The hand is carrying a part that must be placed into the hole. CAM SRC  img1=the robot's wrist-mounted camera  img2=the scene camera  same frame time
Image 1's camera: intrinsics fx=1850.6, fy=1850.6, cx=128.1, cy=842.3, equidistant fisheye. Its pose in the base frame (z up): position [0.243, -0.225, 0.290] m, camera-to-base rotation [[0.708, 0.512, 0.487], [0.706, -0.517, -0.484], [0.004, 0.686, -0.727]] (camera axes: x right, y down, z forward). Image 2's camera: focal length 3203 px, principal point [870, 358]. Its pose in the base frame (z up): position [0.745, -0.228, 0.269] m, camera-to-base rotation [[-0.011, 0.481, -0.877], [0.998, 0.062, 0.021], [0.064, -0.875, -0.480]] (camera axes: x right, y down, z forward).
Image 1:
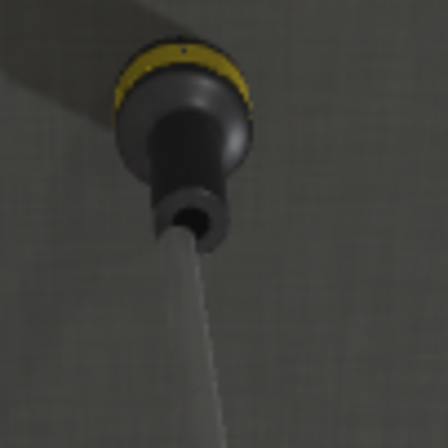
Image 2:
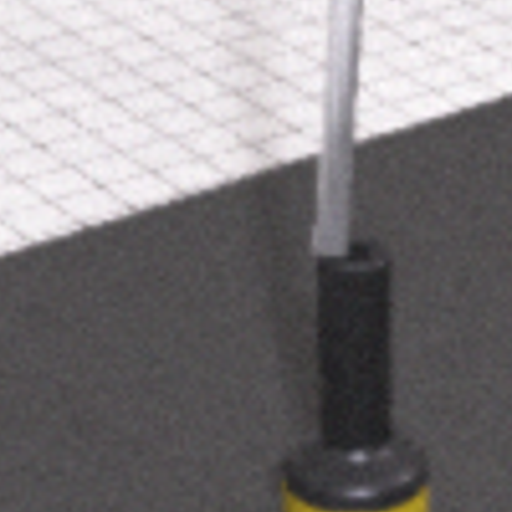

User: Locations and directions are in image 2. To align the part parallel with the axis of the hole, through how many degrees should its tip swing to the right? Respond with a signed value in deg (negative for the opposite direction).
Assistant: 4

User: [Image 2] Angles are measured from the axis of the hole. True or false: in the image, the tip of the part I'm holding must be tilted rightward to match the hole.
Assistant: True

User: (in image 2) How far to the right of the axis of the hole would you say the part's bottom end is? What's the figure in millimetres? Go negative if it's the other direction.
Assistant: -3

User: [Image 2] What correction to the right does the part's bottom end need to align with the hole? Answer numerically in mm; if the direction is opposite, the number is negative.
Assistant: 3

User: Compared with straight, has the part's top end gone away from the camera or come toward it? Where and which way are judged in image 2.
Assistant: Away

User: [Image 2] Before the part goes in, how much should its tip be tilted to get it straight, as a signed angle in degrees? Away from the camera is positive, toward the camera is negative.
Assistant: +2°
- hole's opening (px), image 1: [191, 224]
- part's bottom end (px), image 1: [177, 241]
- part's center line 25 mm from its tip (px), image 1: [186, 309]
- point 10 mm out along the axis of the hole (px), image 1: [193, 254]
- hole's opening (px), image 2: [353, 252]
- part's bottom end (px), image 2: [331, 250]
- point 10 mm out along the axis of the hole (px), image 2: [352, 190]
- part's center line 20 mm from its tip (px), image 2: [338, 124]
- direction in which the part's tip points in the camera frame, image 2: [-0.13, 0.89, 0.44]
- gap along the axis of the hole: 0 mm
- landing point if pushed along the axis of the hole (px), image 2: [331, 252]
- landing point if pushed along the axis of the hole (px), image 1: [177, 240]
